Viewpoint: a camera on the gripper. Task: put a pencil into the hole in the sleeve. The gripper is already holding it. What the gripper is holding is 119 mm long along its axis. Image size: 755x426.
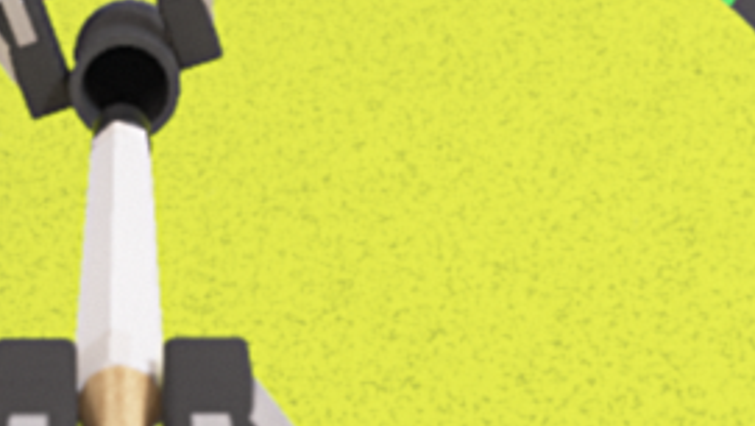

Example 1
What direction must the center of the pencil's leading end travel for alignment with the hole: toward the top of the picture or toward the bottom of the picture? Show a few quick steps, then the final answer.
Leading end at (121, 131), hole at (124, 88)
Gap along the axis ≈ 10.8 mm
Pushed straight in, it lands at (122, 119)
Its miss has a component of 30.3 px toward the bottom of the picture
Scale that way ≈ 5.75 px/mm
Offset = 30.3 / 5.75 = 5.3 mm
Answer: up

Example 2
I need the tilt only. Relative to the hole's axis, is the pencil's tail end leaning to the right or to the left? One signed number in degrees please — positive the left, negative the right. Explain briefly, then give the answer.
Leading end at (121, 131)
50 mm back along its center line: (120, 228)
If it were straight, that would be at (113, 205)
The difference has a component of 7.4 px to the right
At about 7.64 px/mm, that's 7.4 / 7.64 = 1.0 mm
Its tail end leans asin(1.0 / 50) = 1° that way, so its leading end points to the left
Answer: -1

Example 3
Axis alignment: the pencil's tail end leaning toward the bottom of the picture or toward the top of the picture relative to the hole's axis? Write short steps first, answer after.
Leading end at (121, 131)
50 mm back along its center line: (120, 228)
If it were straight, that would be at (113, 205)
The difference has a component of 23.7 px toward the bottom of the picture
At about 7.41 px/mm, that's 23.7 / 7.41 = 3.2 mm
Its tail end leans asin(3.2 / 50) = 4° that way, so its leading end points toward the top of the picture
Answer: down
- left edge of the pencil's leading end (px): (98, 131)
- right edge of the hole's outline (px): (169, 88)
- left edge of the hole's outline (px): (79, 89)
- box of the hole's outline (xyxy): [80, 44, 169, 132]
